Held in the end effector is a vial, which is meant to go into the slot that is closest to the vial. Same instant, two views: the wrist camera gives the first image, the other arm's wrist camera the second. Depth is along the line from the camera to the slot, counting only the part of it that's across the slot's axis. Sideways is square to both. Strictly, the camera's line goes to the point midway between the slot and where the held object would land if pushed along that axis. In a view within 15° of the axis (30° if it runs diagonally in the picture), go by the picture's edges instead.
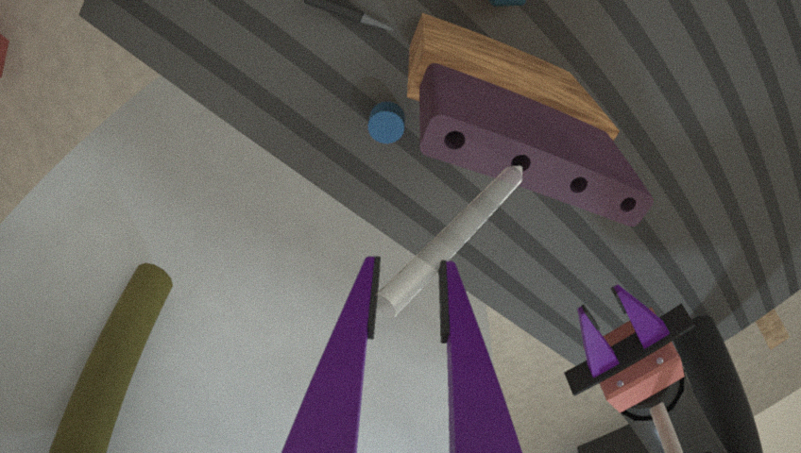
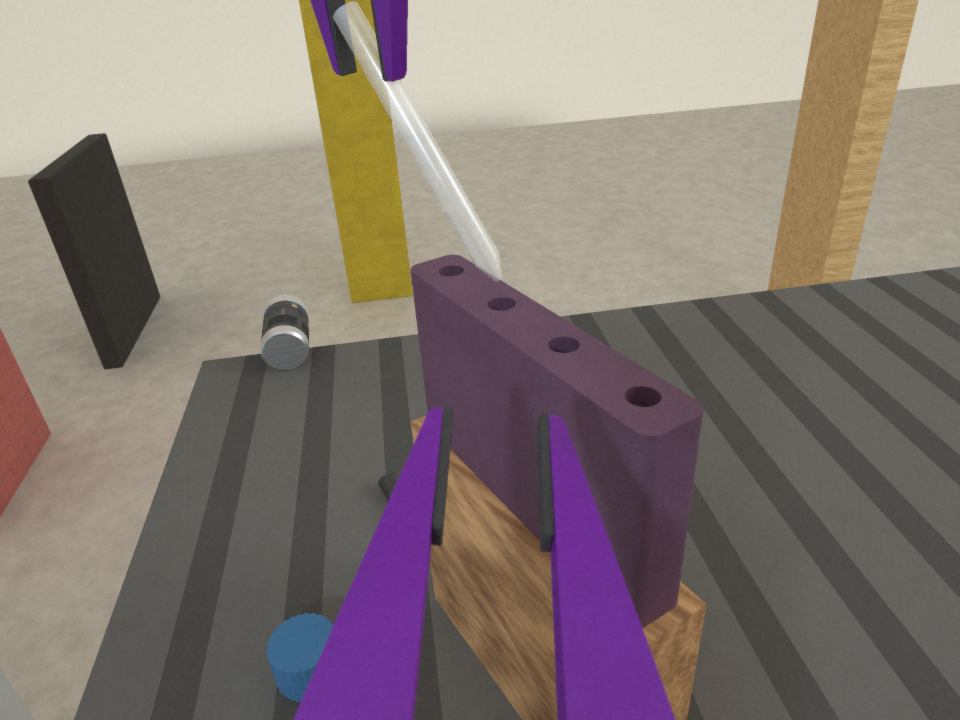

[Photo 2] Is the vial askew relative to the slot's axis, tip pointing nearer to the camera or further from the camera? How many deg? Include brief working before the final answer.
If it were straight, the vial would be seen about 65° from end-on
It's seen about 88° from end-on
Its rear end leans 88 - 65 = 23° further from the camera, so its tip points nearer to the camera
So: nearer, 23 degrees
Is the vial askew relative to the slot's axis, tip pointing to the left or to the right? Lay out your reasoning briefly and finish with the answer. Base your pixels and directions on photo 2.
Tip at [499, 280]
50 mm back along its center line: [422, 146]
If it were straight, that would be at [491, 126]
The difference has a component of 73.3 px to the left
At about 3.23 px/mm, that's 73.3 / 3.23 = 22.7 mm
Its rear end leans asin(22.7 / 50) = 27° that way, so its tip points to the right
So: right
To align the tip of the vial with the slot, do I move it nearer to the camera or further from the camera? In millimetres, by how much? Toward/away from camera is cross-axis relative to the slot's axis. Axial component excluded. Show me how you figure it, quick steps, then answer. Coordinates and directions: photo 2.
Photo 2: tip at [499, 280], slot at [501, 303]
Photo 1: tip at [520, 168], slot at [520, 163]
Let g be the gap along the axis, d the offset away from photo 2's camera, and s the offset to the right in photo 2
s ≈ -0.4 mm
In photo 2 it looks 7.7 mm out along the axis: 0.89 g + 0.46 d = 7.7
In photo 1 it looks 1.9 mm out along the axis: 0.55 g - 0.81 d - 0.19 s = 1.9
Solving: g = 7.3 mm, d = 2.7 mm
So: nearer, 2.7 mm
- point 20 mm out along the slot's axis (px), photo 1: [529, 187]
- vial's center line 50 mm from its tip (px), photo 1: [465, 225]
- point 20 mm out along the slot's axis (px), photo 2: [498, 248]
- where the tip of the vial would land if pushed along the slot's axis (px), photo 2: [500, 300]
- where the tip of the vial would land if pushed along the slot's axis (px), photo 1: [517, 159]
